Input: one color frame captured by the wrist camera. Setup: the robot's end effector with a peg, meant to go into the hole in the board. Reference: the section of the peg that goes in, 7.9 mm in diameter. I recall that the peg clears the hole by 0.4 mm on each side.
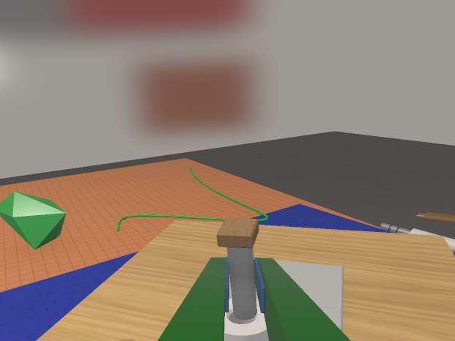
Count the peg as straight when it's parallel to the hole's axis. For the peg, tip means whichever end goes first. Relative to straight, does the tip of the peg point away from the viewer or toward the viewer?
away

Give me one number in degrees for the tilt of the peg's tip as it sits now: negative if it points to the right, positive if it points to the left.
-2°

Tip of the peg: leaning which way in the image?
Right

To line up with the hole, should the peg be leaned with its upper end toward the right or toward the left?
Its upper end should be leaned toward the right.

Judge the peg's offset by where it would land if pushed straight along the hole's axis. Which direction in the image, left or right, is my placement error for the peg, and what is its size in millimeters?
Right, 1.0 mm

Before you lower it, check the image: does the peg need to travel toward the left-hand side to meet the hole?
Yes

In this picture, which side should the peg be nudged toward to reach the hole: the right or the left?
It should be nudged toward the left.
